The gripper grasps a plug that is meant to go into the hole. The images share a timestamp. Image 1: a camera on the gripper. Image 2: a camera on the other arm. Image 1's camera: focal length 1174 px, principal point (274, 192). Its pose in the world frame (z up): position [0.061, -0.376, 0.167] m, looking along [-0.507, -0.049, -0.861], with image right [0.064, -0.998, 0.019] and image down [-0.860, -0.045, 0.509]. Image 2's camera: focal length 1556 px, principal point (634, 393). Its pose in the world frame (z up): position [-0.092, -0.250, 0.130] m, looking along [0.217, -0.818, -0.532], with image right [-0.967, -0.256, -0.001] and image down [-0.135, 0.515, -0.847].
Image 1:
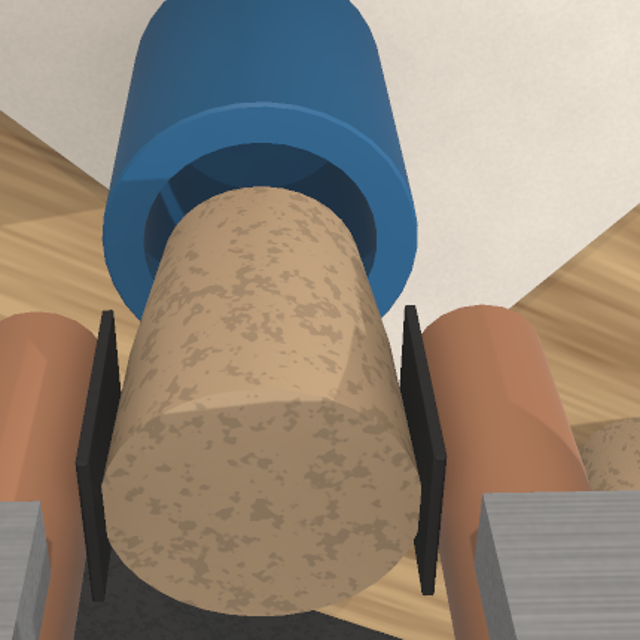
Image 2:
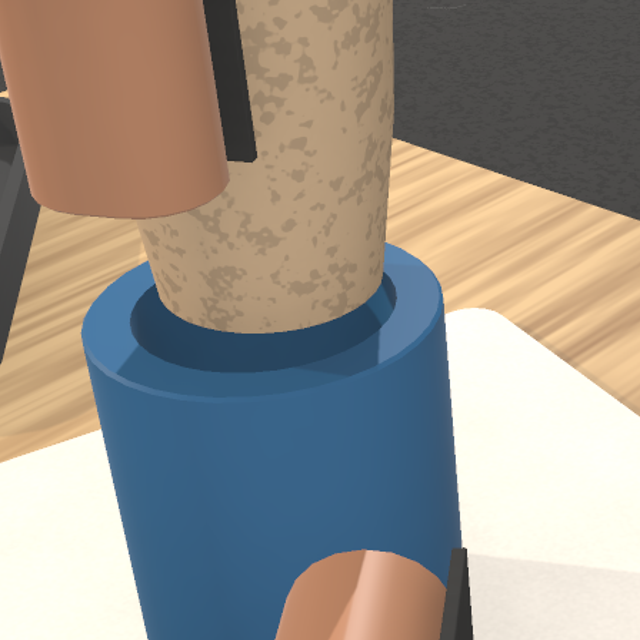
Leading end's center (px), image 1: (261, 270)
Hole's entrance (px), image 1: (260, 245)
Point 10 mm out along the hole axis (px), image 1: (261, 293)
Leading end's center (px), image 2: (271, 277)
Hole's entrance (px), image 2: (265, 305)
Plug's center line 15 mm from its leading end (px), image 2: (256, 147)
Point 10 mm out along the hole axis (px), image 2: (252, 221)
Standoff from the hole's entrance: 3.5 mm
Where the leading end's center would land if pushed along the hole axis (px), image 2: (275, 306)
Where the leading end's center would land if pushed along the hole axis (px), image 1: (260, 253)
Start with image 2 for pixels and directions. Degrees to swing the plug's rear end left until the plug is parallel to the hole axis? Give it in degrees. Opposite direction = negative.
1
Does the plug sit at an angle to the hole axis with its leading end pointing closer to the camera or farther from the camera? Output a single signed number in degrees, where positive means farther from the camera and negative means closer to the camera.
1
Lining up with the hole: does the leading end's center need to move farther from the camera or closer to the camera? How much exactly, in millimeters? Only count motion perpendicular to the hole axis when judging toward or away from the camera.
0.5 mm farther
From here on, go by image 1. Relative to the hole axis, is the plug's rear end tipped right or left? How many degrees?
0°
